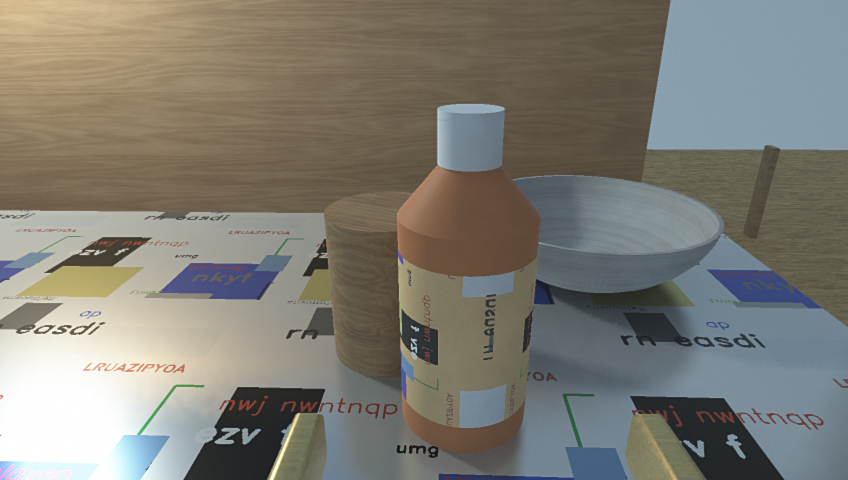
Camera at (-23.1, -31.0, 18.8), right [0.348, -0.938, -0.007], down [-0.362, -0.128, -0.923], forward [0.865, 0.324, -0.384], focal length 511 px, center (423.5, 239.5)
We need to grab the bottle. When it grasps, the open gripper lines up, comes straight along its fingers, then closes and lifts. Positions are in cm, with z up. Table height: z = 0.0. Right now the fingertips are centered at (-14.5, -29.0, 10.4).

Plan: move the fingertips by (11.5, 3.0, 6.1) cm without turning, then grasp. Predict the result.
The fingers miss it, and close on air.

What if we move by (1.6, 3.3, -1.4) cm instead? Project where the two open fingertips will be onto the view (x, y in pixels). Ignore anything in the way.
(257, 405) and (496, 406)

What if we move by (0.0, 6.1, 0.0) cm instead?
(120, 376) and (376, 376)
